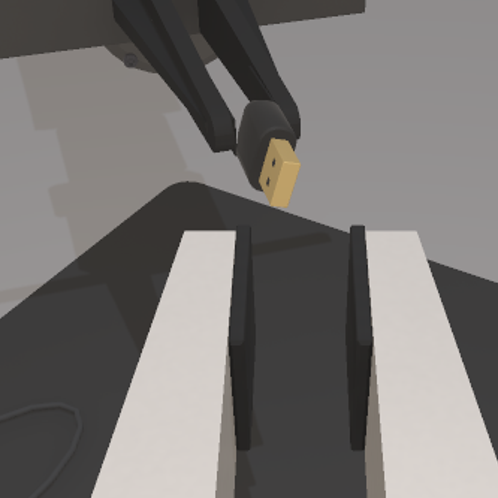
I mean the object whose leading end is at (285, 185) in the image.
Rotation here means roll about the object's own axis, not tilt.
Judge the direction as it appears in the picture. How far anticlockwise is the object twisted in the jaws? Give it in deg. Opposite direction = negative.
-17
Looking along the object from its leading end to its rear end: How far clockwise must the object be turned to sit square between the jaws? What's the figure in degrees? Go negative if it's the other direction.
-17
